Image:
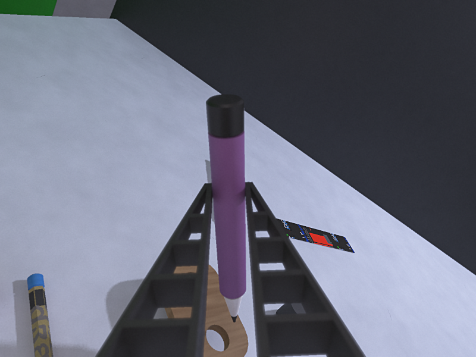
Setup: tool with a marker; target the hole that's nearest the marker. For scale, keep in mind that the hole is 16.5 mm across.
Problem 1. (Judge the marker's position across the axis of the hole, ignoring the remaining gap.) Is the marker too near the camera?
No
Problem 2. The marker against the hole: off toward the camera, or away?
away
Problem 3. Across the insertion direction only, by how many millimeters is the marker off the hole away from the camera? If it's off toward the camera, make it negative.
+7.6 mm
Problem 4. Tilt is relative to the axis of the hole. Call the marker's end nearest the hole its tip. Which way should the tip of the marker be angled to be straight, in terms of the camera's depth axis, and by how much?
Toward the camera, 21°
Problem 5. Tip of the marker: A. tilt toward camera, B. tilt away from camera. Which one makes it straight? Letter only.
A
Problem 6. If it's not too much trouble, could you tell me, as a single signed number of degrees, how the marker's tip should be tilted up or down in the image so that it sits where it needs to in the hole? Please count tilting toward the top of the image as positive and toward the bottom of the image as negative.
+27°
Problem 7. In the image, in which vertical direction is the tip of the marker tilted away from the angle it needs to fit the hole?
Down
